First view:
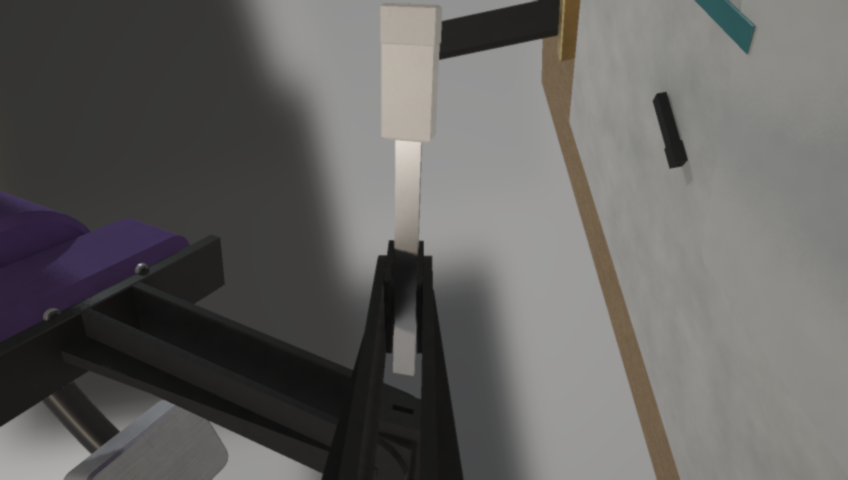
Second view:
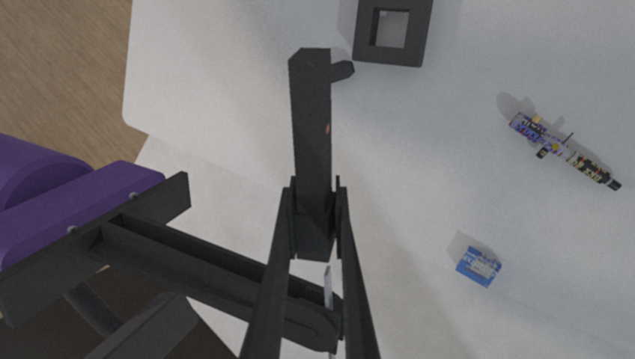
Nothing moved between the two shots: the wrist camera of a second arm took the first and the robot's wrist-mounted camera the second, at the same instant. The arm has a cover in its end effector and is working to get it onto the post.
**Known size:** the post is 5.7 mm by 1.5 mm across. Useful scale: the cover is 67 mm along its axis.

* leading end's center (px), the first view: (402, 409)
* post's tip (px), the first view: (403, 372)
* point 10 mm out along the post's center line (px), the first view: (403, 401)
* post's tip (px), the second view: (327, 270)
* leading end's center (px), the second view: (317, 246)
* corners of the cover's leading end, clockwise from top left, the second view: (306, 230), (336, 234), (329, 264), (295, 259)
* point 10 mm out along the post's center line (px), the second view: (326, 248)
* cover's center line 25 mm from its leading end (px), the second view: (315, 186)
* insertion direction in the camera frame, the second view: [0.05, 0.89, 0.45]
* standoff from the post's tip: 10 mm
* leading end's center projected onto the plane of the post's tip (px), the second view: (318, 268)
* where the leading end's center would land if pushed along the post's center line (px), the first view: (403, 380)

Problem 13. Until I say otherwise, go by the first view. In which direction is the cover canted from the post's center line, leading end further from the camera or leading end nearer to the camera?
nearer

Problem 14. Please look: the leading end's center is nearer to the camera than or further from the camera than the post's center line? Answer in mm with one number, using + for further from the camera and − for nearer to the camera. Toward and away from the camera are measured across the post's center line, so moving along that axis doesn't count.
-3

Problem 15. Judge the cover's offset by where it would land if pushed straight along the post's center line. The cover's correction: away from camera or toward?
Away from the camera.

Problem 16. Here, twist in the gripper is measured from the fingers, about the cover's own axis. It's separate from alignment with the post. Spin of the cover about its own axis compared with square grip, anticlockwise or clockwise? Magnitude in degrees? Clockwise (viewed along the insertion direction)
clockwise, 11 degrees

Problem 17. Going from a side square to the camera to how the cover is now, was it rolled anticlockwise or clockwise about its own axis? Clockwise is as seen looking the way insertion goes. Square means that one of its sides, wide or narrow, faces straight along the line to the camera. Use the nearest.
anticlockwise

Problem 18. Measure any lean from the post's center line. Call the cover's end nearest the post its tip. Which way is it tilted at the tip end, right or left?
right

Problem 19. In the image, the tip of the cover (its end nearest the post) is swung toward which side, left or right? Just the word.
right

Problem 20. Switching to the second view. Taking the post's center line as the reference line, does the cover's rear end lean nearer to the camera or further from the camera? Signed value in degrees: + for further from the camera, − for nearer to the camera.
-4

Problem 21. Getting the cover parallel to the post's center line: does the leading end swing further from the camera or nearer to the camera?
nearer
